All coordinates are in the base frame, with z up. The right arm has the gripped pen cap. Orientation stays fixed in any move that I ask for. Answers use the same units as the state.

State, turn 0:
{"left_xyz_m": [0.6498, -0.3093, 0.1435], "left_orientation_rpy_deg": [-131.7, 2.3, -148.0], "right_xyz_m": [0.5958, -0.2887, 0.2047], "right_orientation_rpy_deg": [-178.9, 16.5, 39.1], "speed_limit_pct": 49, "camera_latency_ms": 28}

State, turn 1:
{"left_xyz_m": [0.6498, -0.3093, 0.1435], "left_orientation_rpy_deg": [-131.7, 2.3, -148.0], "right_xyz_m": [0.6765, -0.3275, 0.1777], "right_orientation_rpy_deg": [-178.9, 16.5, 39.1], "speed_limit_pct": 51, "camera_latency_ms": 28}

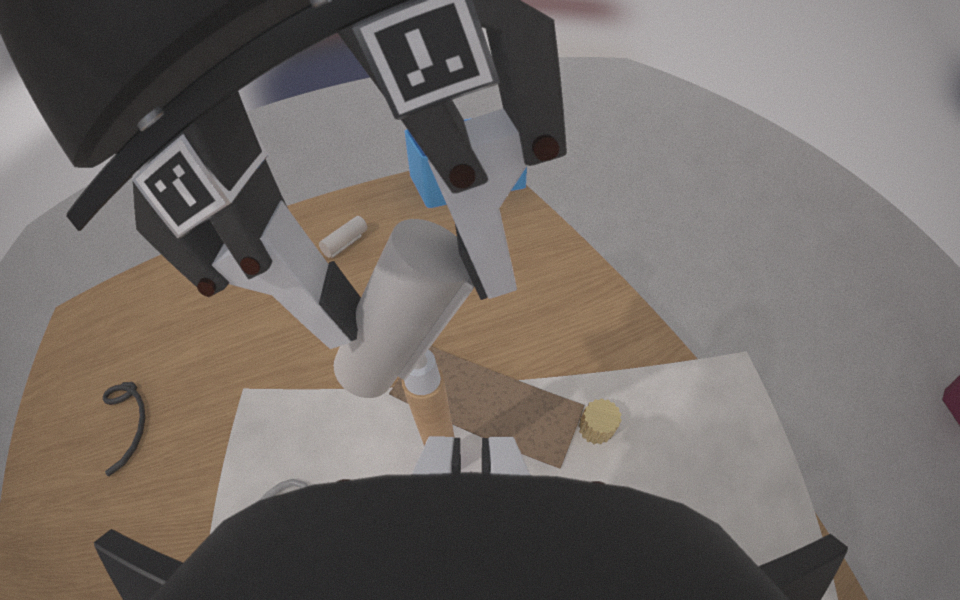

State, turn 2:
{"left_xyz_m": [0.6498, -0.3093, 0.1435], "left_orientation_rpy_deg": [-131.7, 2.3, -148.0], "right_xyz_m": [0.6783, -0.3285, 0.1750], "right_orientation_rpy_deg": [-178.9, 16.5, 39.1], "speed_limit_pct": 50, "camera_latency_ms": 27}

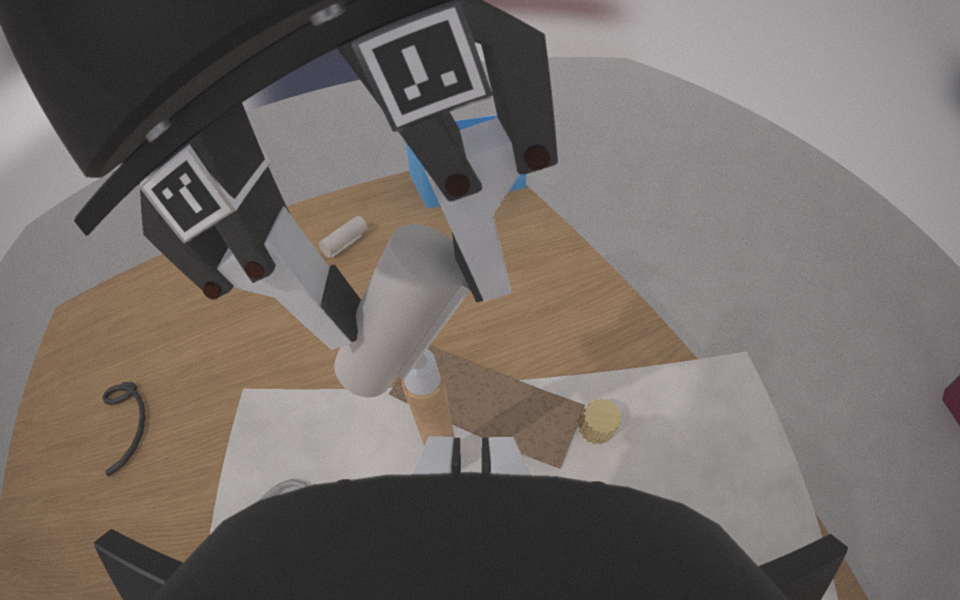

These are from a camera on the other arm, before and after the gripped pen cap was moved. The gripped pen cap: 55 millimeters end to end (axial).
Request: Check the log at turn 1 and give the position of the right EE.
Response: [0.6765, -0.3275, 0.1777]

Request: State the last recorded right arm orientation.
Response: [-178.9, 16.5, 39.1]

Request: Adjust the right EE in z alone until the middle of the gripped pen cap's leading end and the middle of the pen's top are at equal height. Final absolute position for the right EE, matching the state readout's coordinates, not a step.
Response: [0.6783, -0.3285, 0.1615]
